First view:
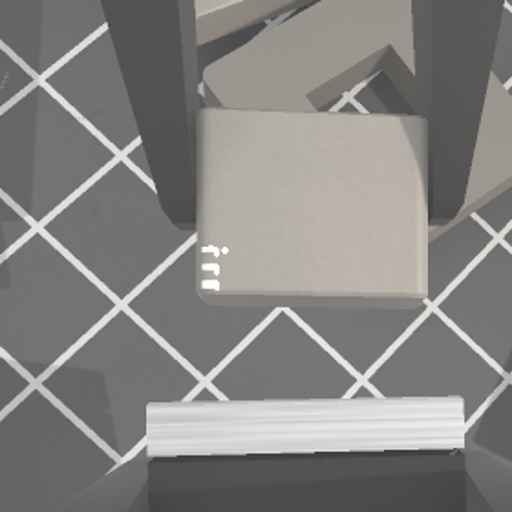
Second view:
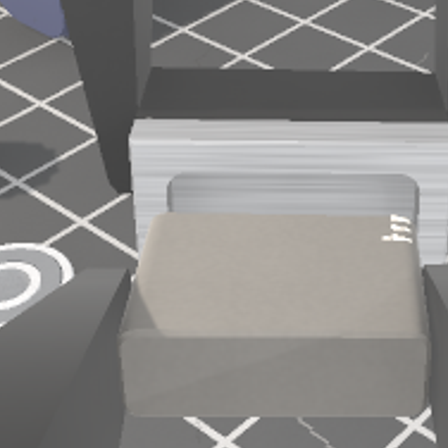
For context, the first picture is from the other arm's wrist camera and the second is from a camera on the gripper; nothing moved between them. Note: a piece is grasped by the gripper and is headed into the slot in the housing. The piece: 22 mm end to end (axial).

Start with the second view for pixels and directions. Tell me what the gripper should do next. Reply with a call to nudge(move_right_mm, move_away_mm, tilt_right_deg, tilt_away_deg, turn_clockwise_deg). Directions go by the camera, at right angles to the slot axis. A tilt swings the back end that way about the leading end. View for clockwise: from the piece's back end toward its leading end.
nudge(1.1, 2.0, 1, -1, 0)
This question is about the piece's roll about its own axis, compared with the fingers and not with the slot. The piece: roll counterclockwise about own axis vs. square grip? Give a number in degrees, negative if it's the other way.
0
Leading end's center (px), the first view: [313, 301]
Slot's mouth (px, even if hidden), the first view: [307, 401]
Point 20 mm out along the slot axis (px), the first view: [303, 243]
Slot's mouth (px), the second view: [294, 215]
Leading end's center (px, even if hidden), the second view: [284, 252]
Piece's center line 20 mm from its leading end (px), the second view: [276, 363]
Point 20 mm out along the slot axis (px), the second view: [294, 306]
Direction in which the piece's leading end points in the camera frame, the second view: [-0.07, -0.51, 0.86]
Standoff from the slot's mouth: 12.4 mm
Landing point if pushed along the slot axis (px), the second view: [286, 199]
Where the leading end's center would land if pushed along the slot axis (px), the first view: [316, 400]
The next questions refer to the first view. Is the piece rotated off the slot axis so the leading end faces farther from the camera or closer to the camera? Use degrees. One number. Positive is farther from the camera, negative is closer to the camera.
-1
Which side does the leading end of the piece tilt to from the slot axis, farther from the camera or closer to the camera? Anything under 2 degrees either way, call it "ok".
ok
